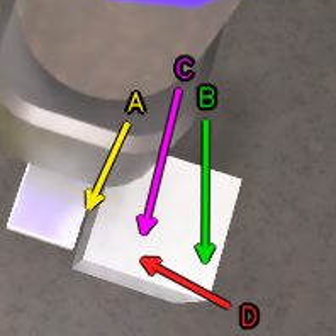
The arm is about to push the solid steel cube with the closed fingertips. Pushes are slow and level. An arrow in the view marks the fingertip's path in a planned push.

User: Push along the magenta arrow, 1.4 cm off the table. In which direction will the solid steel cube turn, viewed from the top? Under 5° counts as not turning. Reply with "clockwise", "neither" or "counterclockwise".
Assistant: neither
